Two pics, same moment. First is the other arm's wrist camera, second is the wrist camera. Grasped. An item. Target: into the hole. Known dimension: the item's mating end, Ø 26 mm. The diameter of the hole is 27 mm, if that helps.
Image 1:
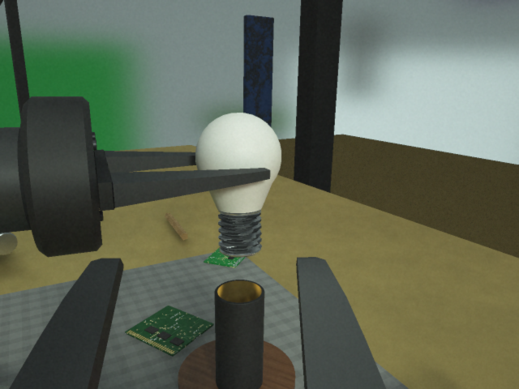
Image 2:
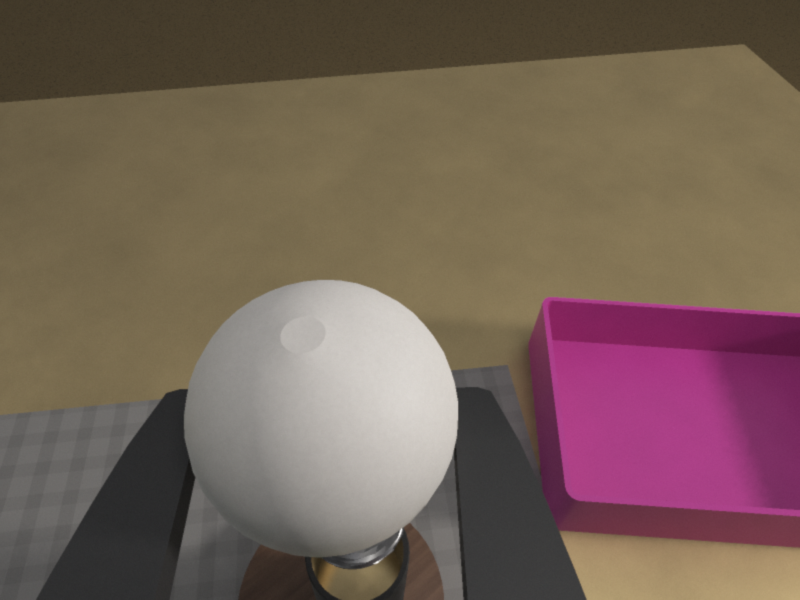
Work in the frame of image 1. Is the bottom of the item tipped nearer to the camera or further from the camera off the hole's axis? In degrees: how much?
4.0 degrees nearer
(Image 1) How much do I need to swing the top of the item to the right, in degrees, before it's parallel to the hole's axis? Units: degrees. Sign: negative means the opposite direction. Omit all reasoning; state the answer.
1.1
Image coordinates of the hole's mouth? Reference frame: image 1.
(239, 291)
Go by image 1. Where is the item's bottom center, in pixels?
(240, 250)
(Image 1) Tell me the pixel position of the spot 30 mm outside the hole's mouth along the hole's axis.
(239, 245)
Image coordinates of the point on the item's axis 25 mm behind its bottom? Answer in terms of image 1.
(239, 209)
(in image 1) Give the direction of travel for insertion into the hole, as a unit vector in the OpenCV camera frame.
[-0.02, 0.96, 0.27]
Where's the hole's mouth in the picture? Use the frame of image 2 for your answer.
(357, 551)
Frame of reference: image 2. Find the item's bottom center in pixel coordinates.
(355, 518)
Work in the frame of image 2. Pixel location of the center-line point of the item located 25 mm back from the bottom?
(344, 479)
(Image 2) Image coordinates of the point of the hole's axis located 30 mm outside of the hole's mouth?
(354, 515)
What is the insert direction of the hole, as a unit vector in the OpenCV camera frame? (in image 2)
[-0.03, 0.63, 0.77]
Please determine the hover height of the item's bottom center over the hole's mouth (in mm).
27
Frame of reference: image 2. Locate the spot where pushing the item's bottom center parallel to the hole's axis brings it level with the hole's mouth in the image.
(358, 550)
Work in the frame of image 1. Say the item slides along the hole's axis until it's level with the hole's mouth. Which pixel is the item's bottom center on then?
(240, 291)
